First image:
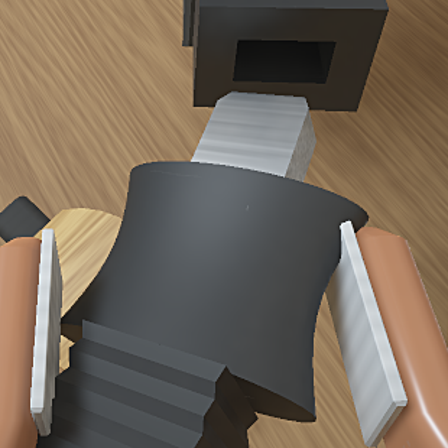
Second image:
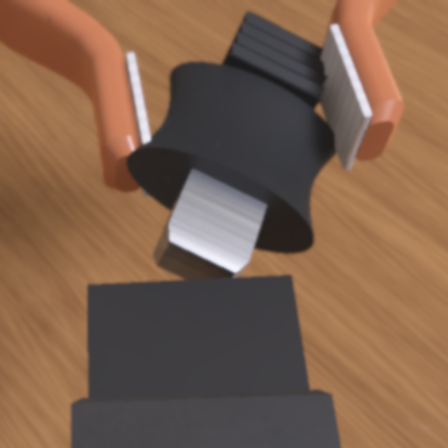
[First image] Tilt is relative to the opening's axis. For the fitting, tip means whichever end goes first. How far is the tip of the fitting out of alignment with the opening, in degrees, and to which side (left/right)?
21 degrees, right

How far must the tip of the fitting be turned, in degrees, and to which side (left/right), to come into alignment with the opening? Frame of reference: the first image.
21 degrees, left

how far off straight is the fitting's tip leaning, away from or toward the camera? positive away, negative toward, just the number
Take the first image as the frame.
-5°

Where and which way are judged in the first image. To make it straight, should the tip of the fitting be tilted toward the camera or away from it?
The tip should be tilted 5° away from the camera.

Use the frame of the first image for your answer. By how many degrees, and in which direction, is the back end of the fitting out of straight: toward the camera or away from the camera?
5°, away from the camera

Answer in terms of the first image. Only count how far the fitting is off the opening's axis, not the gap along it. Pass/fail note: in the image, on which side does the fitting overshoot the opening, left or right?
Left

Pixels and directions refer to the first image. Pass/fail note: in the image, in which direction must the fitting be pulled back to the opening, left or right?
Right

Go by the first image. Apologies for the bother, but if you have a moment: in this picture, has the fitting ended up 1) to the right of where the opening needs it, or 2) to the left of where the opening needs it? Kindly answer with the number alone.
2

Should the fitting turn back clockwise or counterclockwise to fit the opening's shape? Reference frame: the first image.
clockwise

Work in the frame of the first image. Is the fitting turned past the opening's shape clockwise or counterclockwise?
counterclockwise

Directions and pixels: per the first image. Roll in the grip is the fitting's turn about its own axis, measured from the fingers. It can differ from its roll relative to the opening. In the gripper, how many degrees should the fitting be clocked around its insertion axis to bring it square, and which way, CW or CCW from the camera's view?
21° CW
